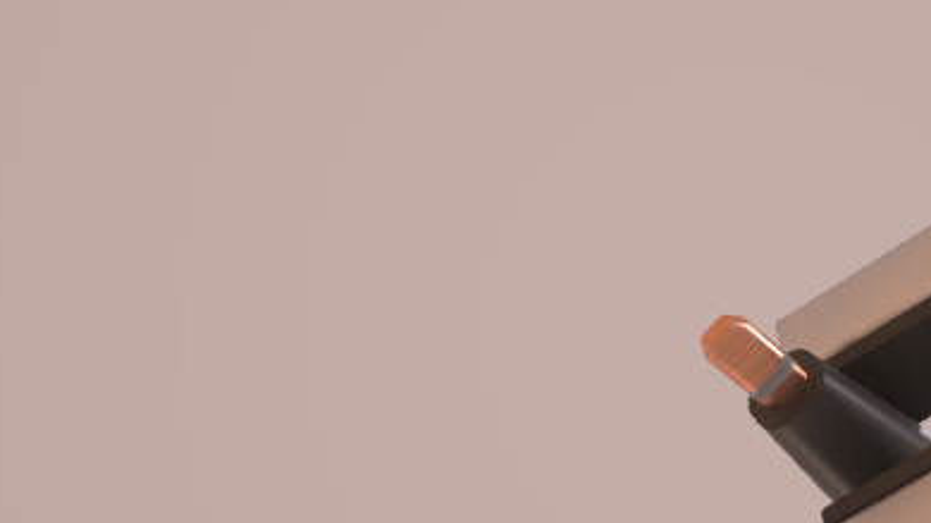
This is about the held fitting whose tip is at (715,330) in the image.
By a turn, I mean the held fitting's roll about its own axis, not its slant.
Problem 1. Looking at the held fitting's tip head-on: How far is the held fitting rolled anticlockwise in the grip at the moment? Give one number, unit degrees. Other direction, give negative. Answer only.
+23
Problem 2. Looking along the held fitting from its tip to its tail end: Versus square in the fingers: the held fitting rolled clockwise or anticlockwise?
anticlockwise
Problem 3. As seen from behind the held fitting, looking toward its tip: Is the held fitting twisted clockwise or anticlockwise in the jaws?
clockwise
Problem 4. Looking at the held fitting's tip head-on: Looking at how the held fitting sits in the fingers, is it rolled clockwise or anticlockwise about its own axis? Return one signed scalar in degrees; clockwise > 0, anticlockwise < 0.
-23
